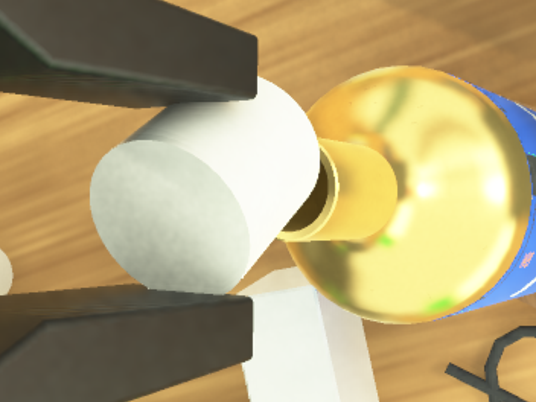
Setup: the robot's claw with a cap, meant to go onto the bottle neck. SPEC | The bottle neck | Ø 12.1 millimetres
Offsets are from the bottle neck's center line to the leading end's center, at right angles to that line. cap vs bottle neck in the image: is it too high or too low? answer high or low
high

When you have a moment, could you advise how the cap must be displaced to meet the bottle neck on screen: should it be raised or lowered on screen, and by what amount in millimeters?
Lowered, 4.0 mm

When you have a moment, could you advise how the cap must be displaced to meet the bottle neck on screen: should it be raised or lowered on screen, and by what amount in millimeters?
Lowered, 4.0 mm

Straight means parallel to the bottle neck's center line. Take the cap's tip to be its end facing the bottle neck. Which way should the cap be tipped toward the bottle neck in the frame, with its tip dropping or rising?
dropping

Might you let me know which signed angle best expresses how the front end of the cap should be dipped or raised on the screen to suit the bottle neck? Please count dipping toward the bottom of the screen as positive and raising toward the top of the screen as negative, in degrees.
+28.4°

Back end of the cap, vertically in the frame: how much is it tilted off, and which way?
28.4°, down

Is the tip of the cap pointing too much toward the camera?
No

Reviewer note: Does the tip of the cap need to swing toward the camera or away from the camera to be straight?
The tip needs to swing 5.9° toward the camera.

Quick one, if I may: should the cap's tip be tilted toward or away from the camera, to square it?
Toward

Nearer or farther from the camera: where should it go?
nearer
